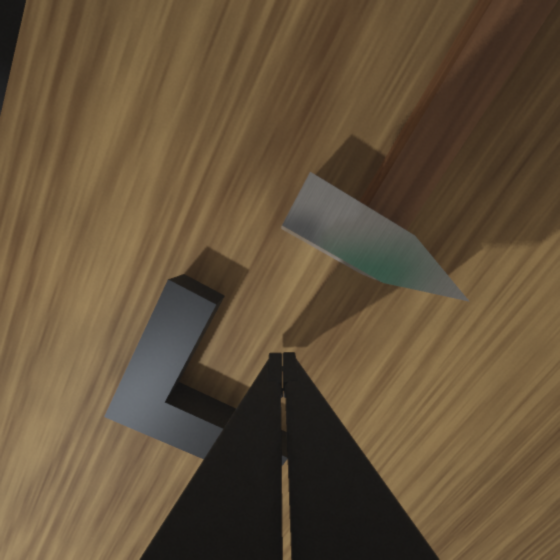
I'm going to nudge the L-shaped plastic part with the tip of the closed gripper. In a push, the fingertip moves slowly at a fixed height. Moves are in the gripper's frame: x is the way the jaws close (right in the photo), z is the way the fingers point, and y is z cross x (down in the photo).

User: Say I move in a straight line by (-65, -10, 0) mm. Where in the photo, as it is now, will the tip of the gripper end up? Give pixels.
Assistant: (162, 345)

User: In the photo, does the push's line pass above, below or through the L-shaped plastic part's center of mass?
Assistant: Above it

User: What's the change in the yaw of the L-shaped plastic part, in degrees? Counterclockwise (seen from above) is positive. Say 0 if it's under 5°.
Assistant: 23
